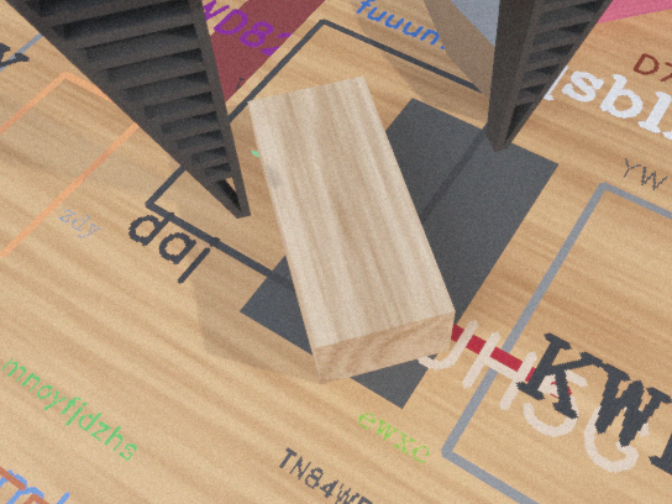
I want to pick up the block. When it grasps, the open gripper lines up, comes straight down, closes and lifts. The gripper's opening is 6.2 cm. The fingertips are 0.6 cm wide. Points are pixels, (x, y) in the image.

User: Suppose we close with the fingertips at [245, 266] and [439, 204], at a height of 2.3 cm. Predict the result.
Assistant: It's held firmly, and lifts cleanly.
